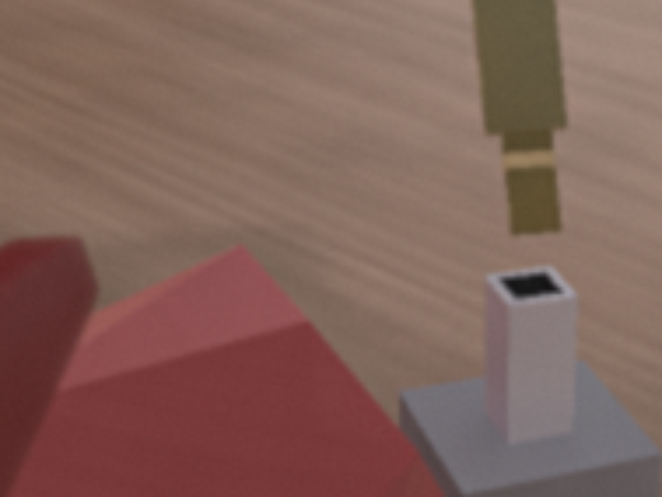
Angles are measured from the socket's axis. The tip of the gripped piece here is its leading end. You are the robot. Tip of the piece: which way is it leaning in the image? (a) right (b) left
a
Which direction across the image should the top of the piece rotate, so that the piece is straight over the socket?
Right
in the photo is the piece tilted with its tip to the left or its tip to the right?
right
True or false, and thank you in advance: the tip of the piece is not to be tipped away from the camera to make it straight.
False
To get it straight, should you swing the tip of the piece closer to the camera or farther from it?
farther
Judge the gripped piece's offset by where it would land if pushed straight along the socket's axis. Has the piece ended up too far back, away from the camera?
No
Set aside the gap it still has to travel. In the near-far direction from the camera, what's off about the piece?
It's too near the camera.
